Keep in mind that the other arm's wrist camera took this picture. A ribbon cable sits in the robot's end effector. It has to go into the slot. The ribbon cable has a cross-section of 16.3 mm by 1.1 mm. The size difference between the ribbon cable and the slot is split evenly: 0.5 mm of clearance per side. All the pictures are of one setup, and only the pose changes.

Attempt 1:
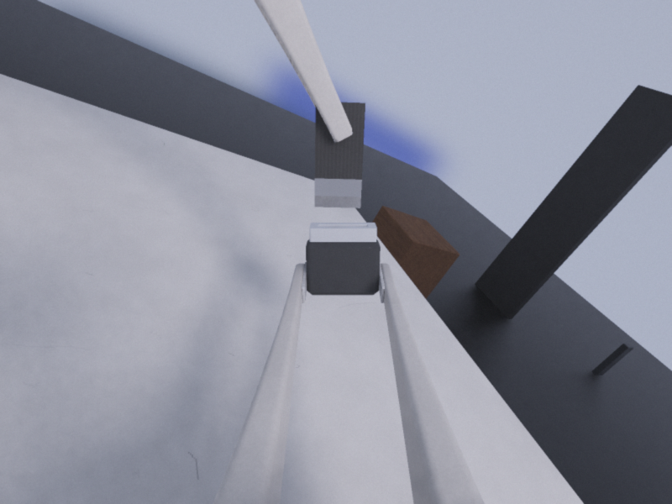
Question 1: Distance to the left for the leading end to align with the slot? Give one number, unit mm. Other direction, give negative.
-2

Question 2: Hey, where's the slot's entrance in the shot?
(342,225)

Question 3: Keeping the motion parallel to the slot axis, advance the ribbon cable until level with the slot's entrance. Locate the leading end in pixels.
(337,225)

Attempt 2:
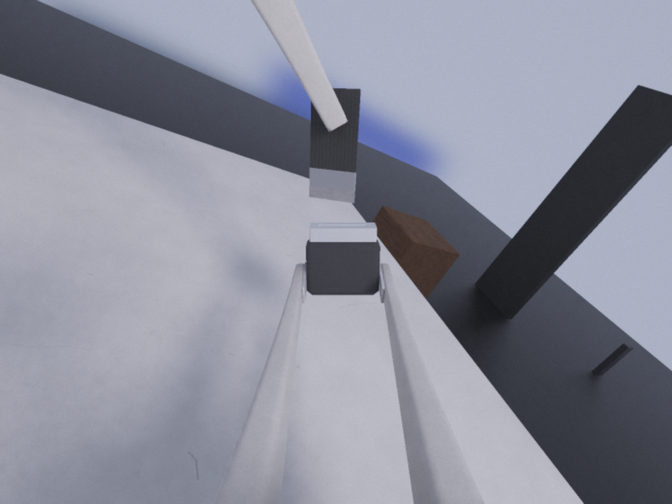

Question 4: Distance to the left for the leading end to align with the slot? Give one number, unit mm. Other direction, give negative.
-4

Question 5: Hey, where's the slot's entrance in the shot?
(342,225)

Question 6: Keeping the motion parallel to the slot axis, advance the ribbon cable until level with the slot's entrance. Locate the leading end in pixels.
(331,228)

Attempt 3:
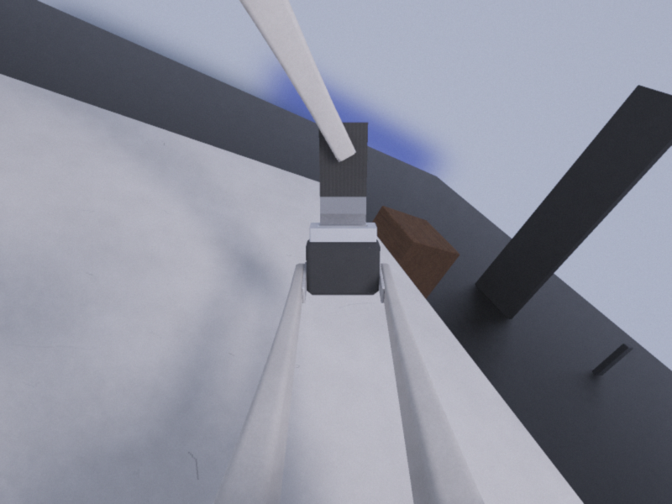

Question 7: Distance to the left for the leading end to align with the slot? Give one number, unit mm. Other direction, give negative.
0

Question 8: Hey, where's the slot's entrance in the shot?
(342,225)

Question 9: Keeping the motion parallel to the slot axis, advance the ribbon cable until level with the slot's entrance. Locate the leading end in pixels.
(342,225)
